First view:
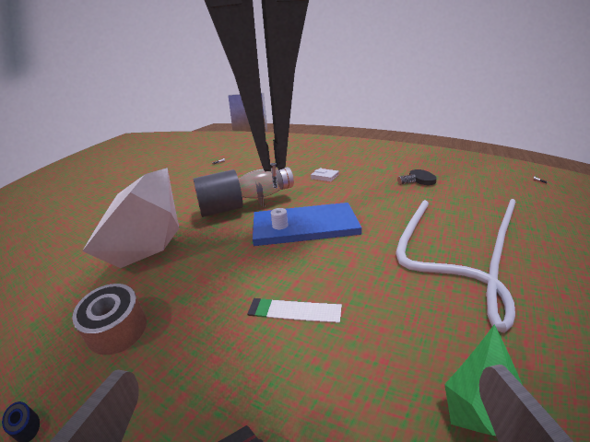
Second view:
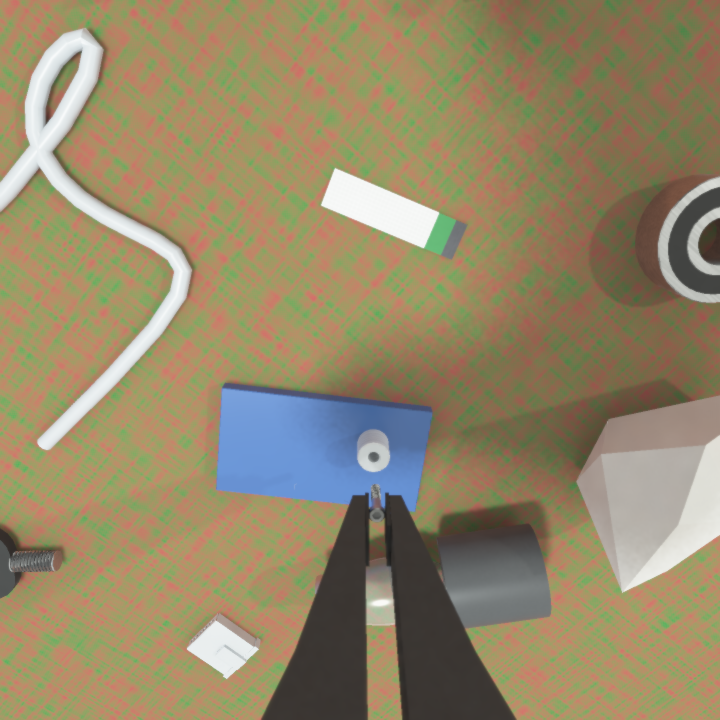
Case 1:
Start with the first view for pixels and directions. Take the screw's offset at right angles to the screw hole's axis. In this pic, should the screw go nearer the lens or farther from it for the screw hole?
Nearer
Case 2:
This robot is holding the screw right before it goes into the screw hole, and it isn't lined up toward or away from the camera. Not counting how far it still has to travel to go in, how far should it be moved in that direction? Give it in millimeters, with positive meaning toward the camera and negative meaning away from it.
+1.6 mm
